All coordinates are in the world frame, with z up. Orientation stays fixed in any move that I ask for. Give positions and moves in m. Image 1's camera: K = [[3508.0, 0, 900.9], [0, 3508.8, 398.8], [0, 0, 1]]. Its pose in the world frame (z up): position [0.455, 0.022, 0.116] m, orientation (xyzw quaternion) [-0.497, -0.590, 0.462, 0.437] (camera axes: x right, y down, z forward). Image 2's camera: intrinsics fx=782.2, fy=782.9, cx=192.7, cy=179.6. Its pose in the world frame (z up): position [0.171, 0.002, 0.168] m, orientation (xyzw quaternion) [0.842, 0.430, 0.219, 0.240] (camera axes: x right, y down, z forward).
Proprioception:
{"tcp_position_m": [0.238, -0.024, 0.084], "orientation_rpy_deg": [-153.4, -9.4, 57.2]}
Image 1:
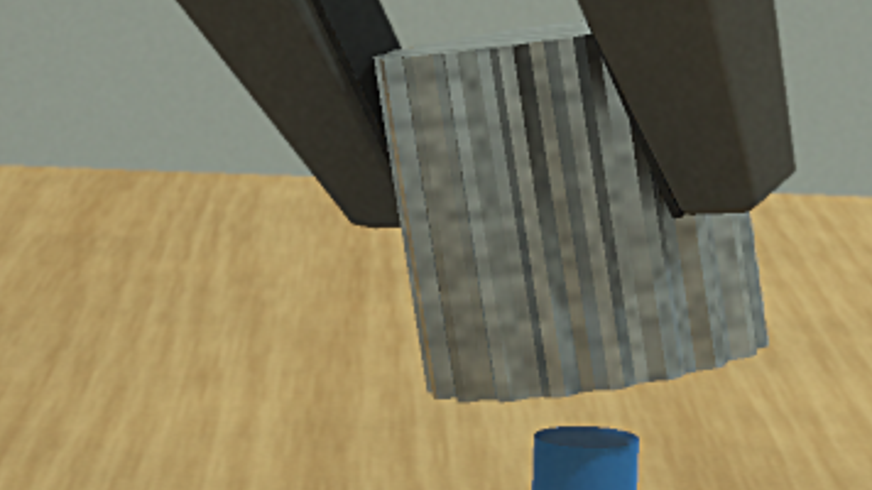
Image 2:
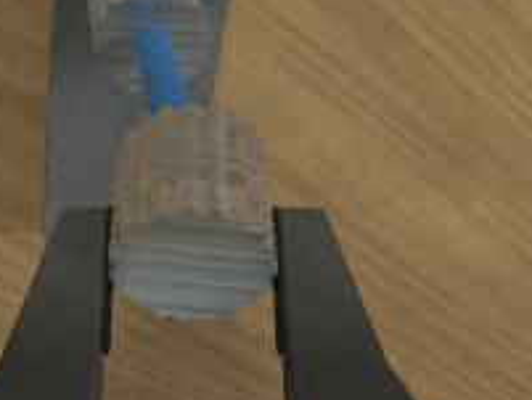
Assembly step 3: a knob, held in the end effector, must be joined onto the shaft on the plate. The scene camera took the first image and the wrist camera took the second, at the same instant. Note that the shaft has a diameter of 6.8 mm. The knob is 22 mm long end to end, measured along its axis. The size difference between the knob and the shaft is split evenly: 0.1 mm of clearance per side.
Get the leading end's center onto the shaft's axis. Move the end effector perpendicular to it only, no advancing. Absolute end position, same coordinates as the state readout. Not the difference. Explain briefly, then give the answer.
Now at [0.238, -0.024, 0.084]
Move by [-0.001, -0.001, 0.000]
x: 0.238 - 0.001 = 0.237
y: -0.024 - 0.001 = -0.025
z: 0.084 + 0.000 = 0.084
So: [0.237, -0.025, 0.084]
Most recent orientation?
[-153.4, -9.4, 57.2]
